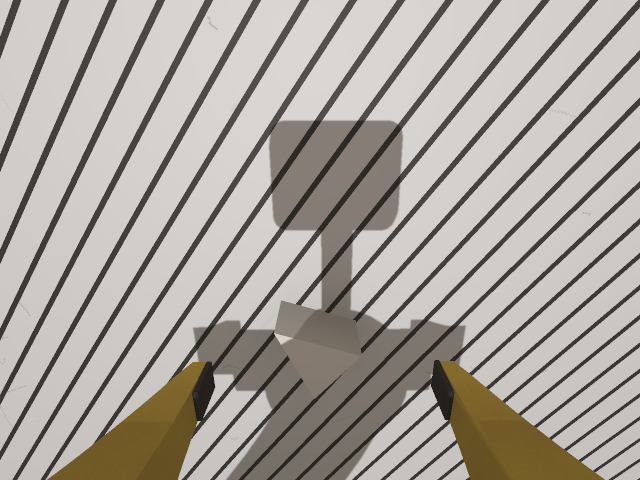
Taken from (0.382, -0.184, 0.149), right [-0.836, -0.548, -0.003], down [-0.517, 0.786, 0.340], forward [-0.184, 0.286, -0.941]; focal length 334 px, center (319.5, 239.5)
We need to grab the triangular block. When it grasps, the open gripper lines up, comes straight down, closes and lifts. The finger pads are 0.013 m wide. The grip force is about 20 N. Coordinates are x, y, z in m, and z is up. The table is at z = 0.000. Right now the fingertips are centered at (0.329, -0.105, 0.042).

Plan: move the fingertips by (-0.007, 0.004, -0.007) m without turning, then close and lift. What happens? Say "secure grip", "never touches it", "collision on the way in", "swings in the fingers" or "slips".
never touches it

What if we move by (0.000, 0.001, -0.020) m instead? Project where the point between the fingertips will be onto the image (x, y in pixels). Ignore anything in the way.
(322, 344)

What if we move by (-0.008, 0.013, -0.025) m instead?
(320, 362)

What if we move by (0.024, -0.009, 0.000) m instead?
(284, 329)
